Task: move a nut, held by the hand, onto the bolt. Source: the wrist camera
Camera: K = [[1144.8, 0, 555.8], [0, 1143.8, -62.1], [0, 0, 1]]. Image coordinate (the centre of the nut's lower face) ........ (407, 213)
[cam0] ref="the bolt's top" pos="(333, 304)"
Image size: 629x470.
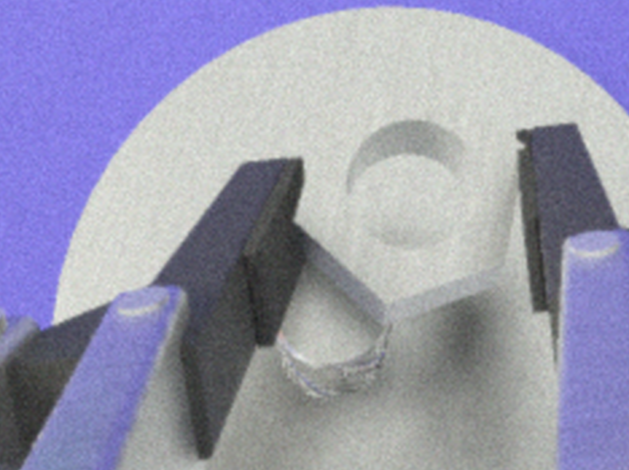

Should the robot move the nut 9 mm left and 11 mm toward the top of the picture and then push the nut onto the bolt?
Not yet. That move goes the wrong way. Shift the nut 9 mm left and 11 mm toward the bottom of the picture. Then guide it straight on.
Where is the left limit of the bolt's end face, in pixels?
(276, 302)
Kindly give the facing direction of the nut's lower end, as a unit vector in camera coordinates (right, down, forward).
[-0.17, 0.48, 0.86]
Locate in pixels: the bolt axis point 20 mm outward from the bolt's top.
(333, 269)
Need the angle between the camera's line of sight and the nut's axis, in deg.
16
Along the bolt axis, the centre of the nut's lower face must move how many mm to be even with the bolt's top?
Unclear from nearly end-on: probably 0 to 5 mm. A side view would settle it.
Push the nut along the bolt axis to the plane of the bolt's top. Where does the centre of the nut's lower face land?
(406, 219)
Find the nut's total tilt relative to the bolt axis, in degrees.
1
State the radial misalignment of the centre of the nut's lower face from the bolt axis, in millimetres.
14
